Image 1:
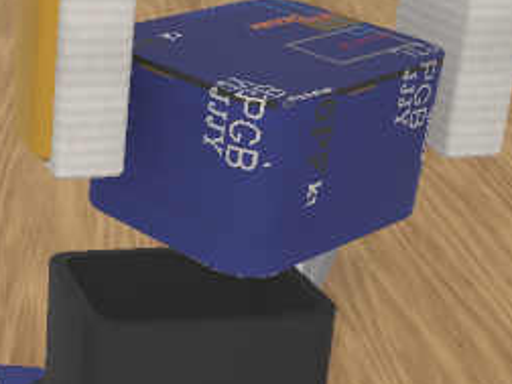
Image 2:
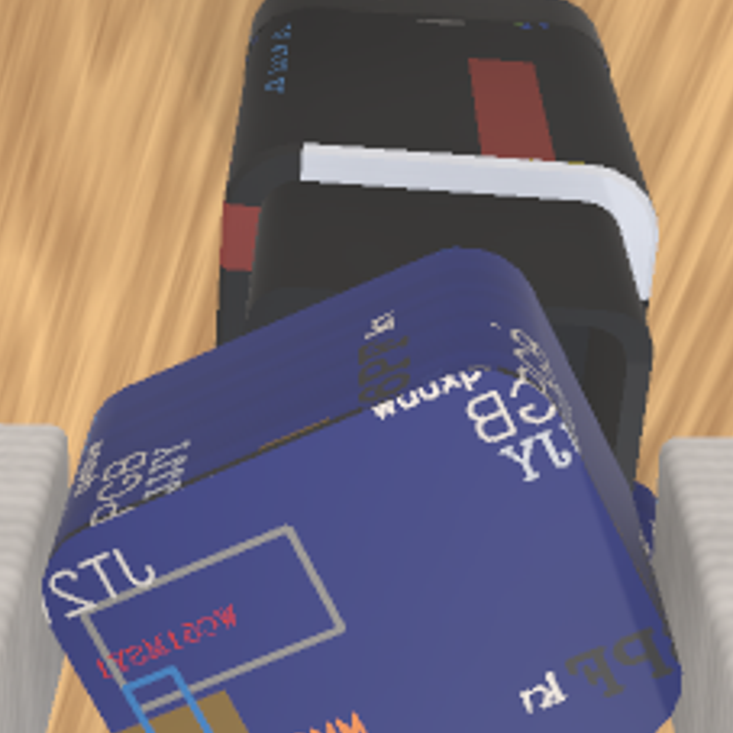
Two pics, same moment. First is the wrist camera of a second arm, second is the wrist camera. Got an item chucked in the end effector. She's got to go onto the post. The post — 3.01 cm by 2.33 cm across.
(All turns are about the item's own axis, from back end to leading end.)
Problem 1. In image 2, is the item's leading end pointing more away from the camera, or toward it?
away
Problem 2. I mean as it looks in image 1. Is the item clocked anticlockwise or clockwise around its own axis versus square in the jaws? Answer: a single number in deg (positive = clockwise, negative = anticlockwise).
-26
